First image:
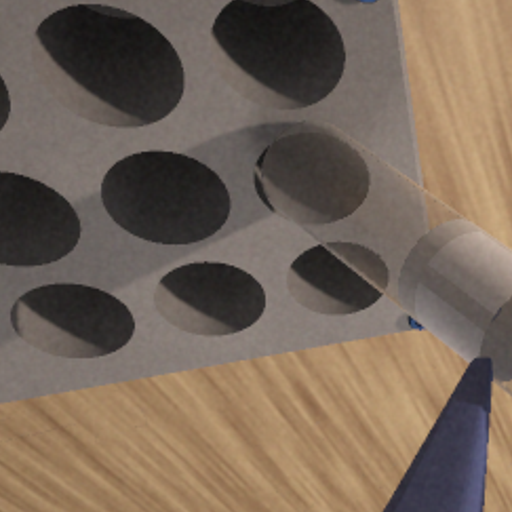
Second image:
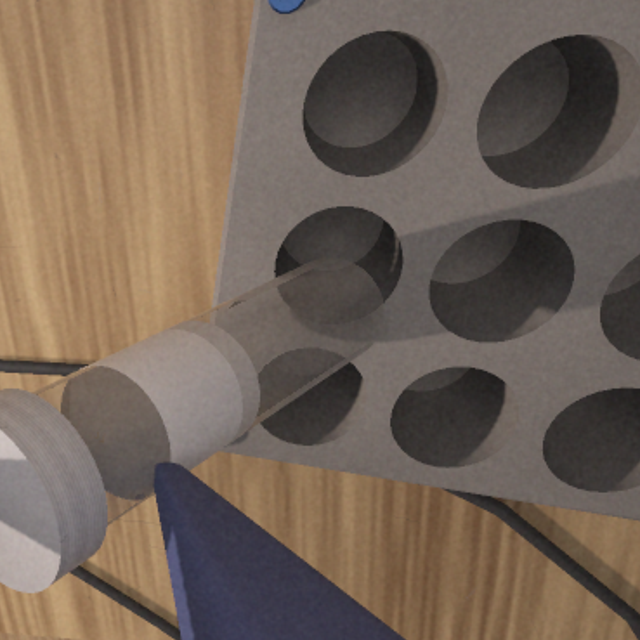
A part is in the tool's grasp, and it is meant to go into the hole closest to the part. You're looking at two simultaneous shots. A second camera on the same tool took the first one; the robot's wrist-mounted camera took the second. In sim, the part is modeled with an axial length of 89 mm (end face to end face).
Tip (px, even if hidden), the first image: (305, 167)
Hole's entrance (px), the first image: (313, 180)
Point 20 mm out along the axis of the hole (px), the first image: (325, 242)
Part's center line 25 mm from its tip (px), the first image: (380, 223)
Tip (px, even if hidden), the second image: (333, 309)
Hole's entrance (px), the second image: (336, 267)
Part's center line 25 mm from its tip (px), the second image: (265, 347)
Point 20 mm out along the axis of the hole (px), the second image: (341, 298)
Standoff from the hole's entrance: 0.0046 m
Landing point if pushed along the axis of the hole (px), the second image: (332, 301)
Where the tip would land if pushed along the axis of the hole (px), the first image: (302, 153)

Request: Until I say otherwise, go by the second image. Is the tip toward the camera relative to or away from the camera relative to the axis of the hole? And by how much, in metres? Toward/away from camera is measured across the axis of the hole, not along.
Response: 0.0069 m away

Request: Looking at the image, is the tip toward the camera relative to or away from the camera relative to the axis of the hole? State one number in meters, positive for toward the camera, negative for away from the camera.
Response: -0.0069

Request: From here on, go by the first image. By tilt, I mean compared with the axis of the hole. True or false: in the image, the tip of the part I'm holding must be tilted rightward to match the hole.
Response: True

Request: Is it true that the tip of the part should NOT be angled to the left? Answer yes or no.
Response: yes
